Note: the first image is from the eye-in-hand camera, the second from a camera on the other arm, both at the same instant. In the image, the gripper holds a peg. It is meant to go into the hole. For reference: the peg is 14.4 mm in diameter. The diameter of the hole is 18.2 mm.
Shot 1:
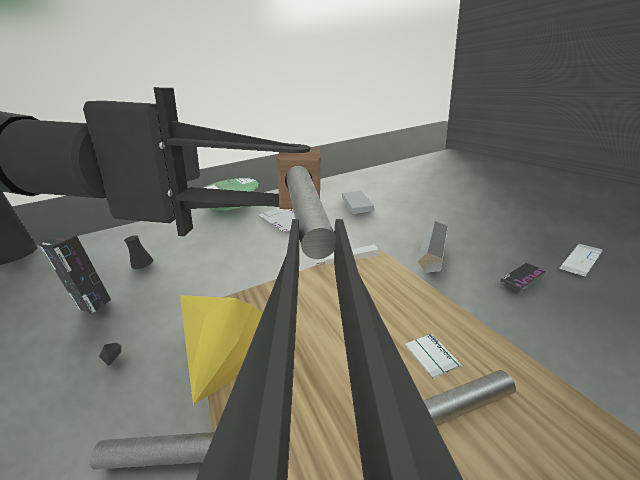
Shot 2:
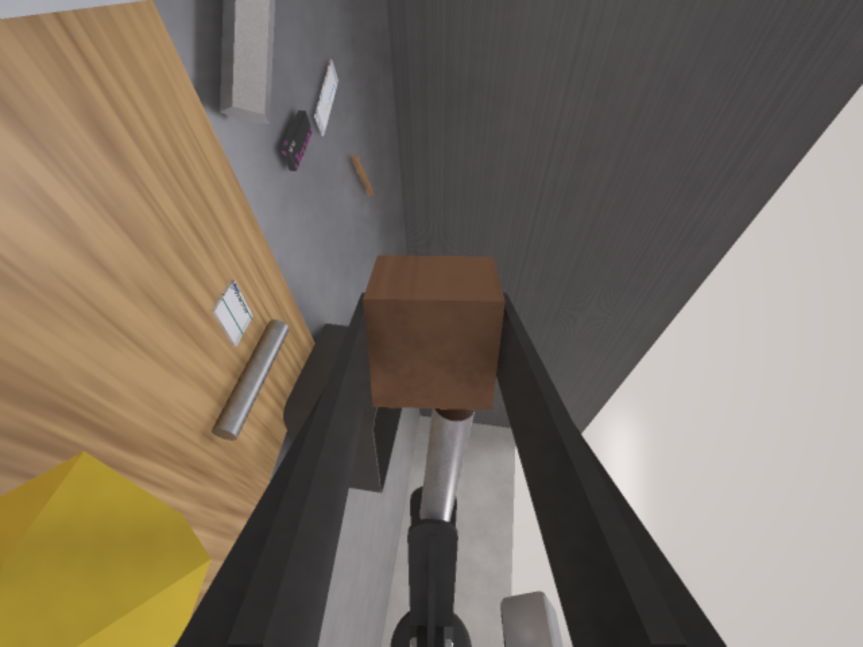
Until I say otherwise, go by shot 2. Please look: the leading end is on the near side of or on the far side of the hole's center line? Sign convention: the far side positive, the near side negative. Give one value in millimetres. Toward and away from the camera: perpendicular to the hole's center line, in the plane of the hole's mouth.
0

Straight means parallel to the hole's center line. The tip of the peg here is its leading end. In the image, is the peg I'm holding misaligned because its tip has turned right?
Yes

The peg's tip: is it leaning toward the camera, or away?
toward

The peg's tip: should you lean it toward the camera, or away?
away

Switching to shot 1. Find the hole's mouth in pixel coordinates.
[298, 181]

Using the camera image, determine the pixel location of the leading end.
[298, 177]

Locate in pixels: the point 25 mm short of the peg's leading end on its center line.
[302, 191]

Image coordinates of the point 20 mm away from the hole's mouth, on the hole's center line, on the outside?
[297, 190]

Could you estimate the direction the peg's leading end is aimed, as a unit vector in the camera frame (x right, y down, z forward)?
[-0.15, -0.50, 0.85]

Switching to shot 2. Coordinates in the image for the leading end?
[454, 403]

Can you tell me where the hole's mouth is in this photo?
[440, 383]

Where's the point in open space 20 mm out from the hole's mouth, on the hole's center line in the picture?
[439, 426]

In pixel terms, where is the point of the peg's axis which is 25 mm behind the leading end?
[447, 445]

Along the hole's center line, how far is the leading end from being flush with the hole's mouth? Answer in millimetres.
9 mm

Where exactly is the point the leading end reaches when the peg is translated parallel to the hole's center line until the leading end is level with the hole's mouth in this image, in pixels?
[455, 384]

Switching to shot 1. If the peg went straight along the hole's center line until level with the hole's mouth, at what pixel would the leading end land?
[298, 173]
